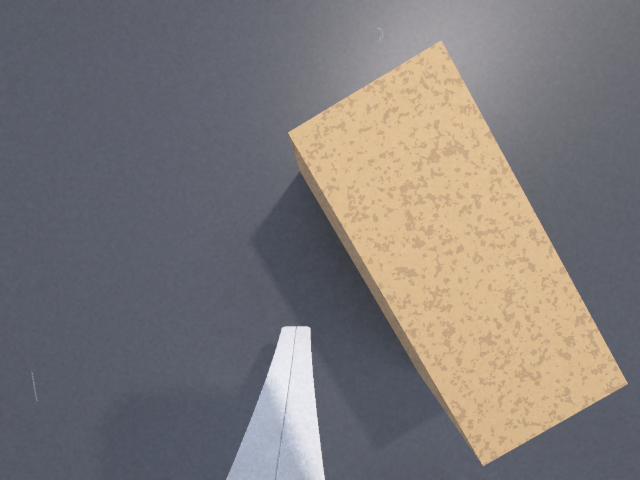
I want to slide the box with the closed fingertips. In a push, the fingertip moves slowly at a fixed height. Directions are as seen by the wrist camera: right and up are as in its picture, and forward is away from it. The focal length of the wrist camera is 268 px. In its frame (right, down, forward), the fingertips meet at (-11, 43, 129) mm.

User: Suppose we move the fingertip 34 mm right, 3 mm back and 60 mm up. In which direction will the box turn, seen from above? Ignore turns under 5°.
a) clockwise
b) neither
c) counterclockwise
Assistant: a

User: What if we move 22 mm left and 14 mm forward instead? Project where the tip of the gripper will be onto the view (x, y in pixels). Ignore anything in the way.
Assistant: (258, 321)

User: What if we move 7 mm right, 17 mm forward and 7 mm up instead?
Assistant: (312, 306)
